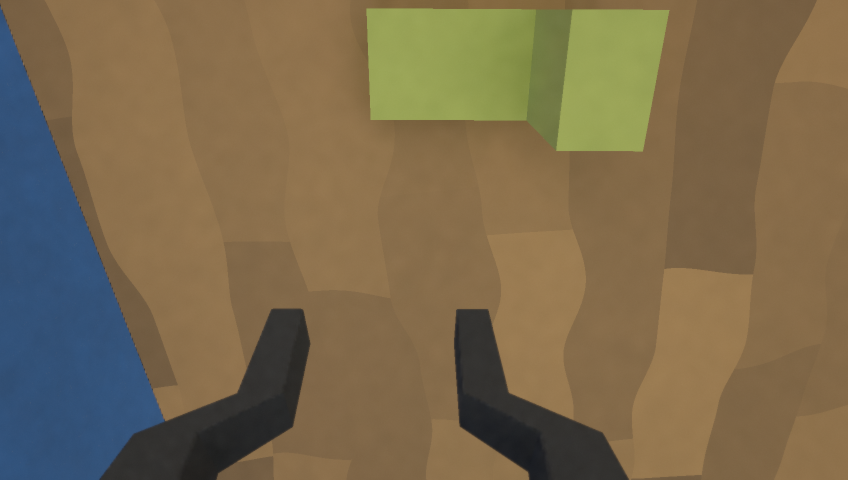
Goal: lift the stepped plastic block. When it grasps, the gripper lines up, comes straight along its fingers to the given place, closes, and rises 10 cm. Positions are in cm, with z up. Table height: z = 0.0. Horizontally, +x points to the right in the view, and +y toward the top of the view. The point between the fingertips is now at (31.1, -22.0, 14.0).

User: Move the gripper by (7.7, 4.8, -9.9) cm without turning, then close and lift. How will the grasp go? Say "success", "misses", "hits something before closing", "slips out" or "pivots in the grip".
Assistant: success

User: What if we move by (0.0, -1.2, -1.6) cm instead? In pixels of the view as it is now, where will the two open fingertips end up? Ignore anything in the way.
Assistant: (321, 329) and (450, 329)

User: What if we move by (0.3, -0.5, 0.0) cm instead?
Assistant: (321, 343) and (466, 343)

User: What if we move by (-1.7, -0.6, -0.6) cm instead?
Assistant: (253, 332) and (394, 332)
